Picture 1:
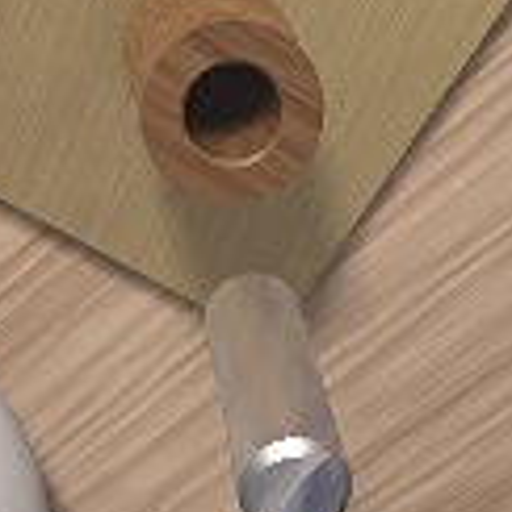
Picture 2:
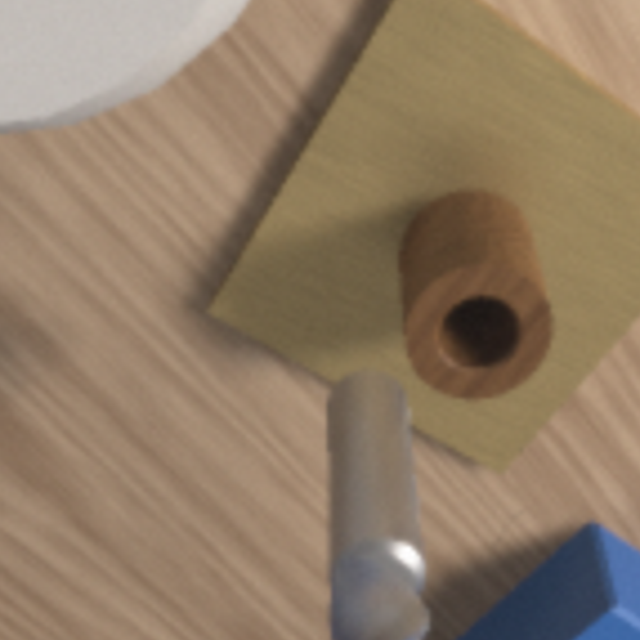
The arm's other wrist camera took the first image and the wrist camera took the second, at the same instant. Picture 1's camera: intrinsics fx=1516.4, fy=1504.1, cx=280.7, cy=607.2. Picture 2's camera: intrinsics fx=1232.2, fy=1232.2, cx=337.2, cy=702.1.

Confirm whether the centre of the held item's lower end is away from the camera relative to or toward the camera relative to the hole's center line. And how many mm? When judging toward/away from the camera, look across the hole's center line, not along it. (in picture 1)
Away, 16.5 mm
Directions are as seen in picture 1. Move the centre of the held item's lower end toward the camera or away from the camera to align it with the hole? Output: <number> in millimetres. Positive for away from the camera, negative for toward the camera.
-16.5
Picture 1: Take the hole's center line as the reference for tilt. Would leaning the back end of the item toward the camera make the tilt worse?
Yes
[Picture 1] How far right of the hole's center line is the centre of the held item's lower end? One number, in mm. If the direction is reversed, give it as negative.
-6.7
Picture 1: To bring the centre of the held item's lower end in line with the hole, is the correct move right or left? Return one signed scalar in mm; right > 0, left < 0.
6.7
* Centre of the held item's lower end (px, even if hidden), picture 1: [251, 313]
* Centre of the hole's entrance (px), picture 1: [233, 114]
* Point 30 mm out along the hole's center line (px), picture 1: [271, 203]
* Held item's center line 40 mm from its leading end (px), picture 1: [293, 480]
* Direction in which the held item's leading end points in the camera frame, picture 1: [-0.12, -0.58, 0.80]
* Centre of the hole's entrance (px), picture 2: [478, 335]
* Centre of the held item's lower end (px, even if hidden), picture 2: [367, 402]
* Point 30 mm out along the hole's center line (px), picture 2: [495, 444]
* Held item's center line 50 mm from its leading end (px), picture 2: [379, 621]
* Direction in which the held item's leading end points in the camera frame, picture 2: [-0.01, -0.68, 0.73]
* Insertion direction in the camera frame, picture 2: [0.00, -0.72, 0.70]
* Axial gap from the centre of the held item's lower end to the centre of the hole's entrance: 20.0 mm
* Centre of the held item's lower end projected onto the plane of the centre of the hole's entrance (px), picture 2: [365, 332]
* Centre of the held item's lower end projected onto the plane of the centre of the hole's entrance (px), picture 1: [228, 248]
